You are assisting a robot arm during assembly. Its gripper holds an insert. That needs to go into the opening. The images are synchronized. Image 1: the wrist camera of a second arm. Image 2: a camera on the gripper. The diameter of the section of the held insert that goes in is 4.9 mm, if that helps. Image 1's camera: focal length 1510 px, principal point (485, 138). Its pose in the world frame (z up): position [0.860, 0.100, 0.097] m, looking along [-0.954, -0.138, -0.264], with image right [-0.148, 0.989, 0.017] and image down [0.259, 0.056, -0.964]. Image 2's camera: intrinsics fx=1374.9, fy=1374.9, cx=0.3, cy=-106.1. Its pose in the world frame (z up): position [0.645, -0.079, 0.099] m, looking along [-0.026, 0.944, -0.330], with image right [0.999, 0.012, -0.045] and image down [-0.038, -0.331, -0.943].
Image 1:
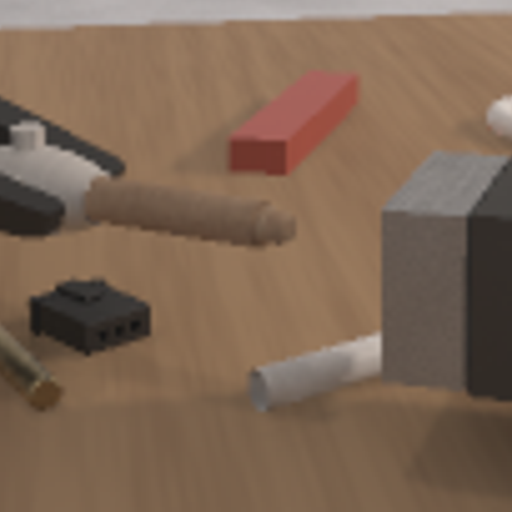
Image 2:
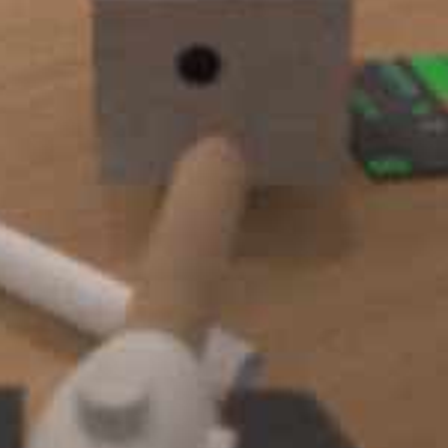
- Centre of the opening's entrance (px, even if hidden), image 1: (413, 232)
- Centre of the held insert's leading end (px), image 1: (290, 229)
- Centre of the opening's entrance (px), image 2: (199, 65)
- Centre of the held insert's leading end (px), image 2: (219, 152)
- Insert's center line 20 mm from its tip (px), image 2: (183, 269)
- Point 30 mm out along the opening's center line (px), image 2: (219, 211)
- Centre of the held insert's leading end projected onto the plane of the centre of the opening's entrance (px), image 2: (206, 72)
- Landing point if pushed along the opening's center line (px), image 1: (412, 240)
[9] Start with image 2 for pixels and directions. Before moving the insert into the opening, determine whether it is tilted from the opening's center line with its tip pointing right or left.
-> Right
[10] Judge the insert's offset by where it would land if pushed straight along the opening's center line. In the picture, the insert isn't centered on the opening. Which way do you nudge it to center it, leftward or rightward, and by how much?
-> Leftward, 0.8 mm
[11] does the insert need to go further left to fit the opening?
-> yes
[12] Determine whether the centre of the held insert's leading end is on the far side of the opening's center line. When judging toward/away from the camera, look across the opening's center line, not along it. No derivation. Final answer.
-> Yes
